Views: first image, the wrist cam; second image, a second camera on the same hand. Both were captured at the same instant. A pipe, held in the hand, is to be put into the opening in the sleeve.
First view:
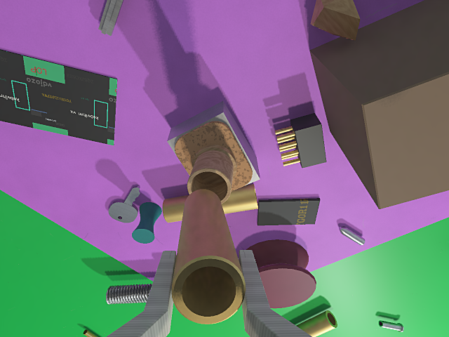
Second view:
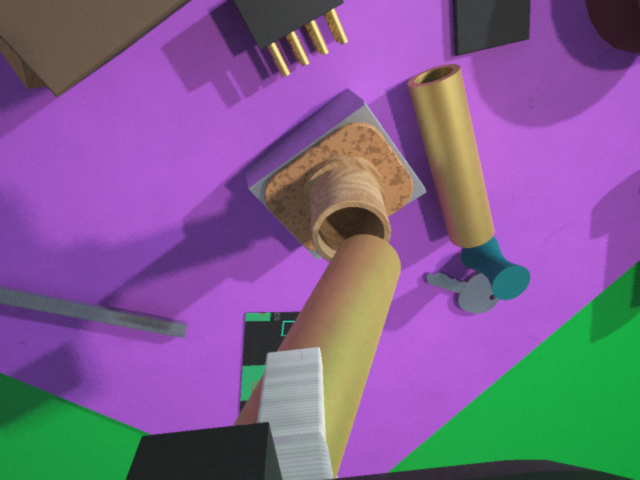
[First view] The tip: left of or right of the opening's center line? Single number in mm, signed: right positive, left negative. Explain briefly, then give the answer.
Tip at (203, 207), opening at (209, 188)
Gap along the axis ≈ 14.9 mm
Pushed straight in, it lands at (206, 193)
Its miss has a component of 1.0 px left
Scale that way ≈ 1.66 px/mm
Offset = 1.0 / 1.66 = 0.6 mm
Answer: -0.6
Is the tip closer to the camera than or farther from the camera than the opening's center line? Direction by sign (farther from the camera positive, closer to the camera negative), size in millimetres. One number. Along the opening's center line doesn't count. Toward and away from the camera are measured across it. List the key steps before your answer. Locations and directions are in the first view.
The first view: tip at (203, 207), opening at (209, 188)
The second view: tip at (367, 264), opening at (351, 235)
Let g be the gap along the axis, d the offset away from the first view's camera, and s the offset to the right in the first view
s ≈ -0.6 mm
In the first view it looks 11.2 mm out along the axis: 0.54 g + 0.84 d = 11.2
In the second view it looks 3.4 mm across the axis (right is positive): 0.96 d + 0.27 s = 3.4
Solving: g = 15.0 mm, d = 3.7 mm
Answer: 3.7
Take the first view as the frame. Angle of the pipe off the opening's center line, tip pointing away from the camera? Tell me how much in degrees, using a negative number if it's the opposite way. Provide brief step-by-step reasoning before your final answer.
If it were straight, the pipe would be seen about 36° from end-on
It's seen about 17° from end-on
Its back end leans 36 - 17 = 19° closer to the camera, so its tip points farther from the camera
Answer: 19
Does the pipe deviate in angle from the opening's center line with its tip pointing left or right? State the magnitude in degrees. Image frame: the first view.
left, 6°
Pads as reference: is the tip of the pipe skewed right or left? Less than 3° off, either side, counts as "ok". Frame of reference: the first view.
ok
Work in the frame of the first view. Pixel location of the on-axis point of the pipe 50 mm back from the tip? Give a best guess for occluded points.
(205, 246)
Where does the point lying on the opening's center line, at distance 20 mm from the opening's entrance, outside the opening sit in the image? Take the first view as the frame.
(204, 207)
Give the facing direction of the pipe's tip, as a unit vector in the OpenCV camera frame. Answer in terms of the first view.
[-0.08, -0.14, 0.99]
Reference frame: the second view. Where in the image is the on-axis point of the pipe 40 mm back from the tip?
(332, 343)
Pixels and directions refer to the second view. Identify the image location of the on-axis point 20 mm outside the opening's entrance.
(357, 272)
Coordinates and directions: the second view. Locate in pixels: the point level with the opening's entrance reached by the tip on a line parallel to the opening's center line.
(362, 237)
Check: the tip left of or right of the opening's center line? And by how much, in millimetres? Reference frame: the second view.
right, 3.4 mm
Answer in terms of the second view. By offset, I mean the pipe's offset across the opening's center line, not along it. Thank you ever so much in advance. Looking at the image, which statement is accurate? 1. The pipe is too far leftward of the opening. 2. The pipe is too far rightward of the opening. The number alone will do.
2
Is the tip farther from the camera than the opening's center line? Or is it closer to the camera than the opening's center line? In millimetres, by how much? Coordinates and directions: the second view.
farther, 1.6 mm
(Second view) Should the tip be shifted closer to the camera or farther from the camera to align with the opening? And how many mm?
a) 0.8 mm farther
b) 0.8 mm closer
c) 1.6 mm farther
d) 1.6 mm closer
d
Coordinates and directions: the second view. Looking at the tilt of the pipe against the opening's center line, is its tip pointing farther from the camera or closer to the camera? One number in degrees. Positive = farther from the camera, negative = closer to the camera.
12
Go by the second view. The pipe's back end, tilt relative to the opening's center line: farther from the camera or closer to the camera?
closer
